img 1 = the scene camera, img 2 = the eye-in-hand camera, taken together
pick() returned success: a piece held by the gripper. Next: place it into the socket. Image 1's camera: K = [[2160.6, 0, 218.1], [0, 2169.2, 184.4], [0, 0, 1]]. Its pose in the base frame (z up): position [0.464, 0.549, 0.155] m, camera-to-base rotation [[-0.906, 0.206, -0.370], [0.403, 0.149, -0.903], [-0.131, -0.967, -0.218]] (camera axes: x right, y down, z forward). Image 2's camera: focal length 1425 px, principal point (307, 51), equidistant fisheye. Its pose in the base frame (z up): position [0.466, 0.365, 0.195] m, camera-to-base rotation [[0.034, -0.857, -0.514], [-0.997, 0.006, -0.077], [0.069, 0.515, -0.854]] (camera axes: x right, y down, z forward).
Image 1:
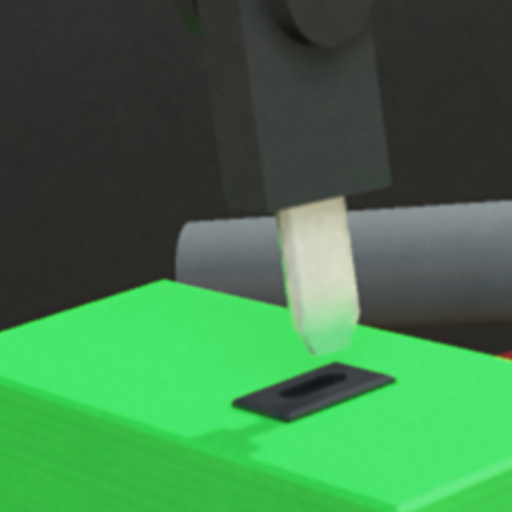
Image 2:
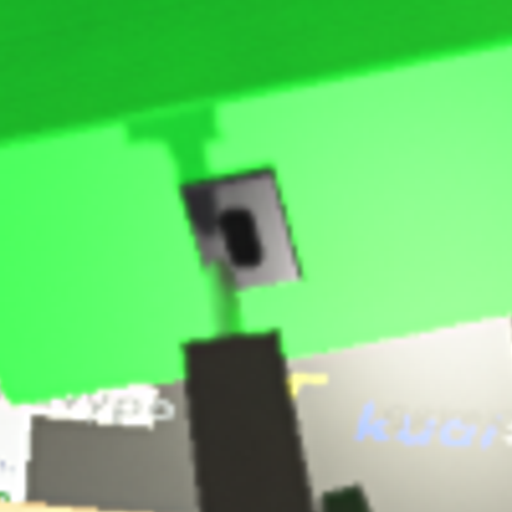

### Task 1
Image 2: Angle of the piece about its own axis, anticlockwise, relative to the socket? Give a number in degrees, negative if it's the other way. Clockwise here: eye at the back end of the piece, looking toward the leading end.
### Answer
-8
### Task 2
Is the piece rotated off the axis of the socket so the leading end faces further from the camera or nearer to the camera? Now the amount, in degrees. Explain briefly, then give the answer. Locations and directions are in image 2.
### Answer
Leading end at (219, 274)
20 mm back along its center line: (242, 429)
If it were straight, that would be at (224, 427)
The difference has a component of 4.2 px further from the camera
At about 8.19 px/mm, that's 4.2 / 8.19 = 0.5 mm
Its back end leans asin(0.5 / 20) = 1° that way, so its leading end points nearer to the camera
Final answer: 1° nearer
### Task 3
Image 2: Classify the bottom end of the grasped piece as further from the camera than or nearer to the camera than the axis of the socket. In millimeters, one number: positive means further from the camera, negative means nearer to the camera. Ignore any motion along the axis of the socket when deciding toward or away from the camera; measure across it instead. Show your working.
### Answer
Image 2: leading end at (219, 274), socket at (241, 238)
Image 1: leading end at (329, 350), socket at (313, 385)
Let g be the gap along the axis, d the offset away from image 2's camera, and s the offset to the right in image 2
s ≈ -2.3 mm
In image 2 it looks 3.3 mm out along the axis: 0.62 g + 0.78 d + 0.01 s = 3.3
In image 1 it looks 3.2 mm out along the axis: 0.95 g + 0.14 d + 0.28 s = 3.2
Solving: g = 3.9 mm, d = 1.2 mm
Final answer: +1.2
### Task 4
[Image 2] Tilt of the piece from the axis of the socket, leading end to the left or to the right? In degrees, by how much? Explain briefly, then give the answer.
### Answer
Leading end at (219, 274)
20 mm back along its center line: (242, 429)
If it were straight, that would be at (224, 427)
The difference has a component of 17.9 px to the right
At about 11.95 px/mm, that's 17.9 / 11.95 = 1.5 mm
Its back end leans asin(1.5 / 20) = 4° that way, so its leading end points to the left
Final answer: 4° left
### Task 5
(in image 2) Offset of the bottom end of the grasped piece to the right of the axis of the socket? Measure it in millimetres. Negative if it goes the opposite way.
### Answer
-2.3
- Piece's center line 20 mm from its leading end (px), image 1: (302, 150)
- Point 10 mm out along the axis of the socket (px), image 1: (300, 289)
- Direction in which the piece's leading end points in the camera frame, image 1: [0.14, 0.98, 0.14]
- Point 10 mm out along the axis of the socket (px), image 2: (245, 307)
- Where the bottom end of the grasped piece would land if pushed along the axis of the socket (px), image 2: (218, 249)
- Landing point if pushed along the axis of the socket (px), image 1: (334, 387)
